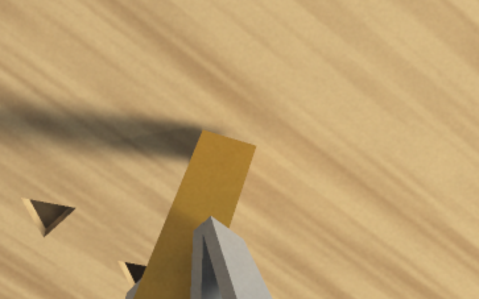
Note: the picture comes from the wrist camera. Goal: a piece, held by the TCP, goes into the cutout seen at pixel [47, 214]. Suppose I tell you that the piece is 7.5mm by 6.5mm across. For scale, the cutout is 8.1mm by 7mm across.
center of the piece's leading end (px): (226, 149)
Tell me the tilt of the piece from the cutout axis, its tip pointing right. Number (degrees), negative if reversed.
10
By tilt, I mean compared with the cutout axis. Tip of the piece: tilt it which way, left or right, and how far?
10° to the left
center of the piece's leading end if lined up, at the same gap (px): (45, 222)
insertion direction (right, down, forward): [0.06, -0.65, 0.75]
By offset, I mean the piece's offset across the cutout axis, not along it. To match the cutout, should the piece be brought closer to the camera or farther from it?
Farther
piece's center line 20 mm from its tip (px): (194, 237)
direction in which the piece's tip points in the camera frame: [0.23, -0.58, 0.78]
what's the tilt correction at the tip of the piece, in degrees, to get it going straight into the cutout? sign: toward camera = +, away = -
+3°
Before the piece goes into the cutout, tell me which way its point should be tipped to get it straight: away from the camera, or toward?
Toward
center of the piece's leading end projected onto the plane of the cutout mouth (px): (227, 141)
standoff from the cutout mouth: 1.8 mm
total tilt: 10°
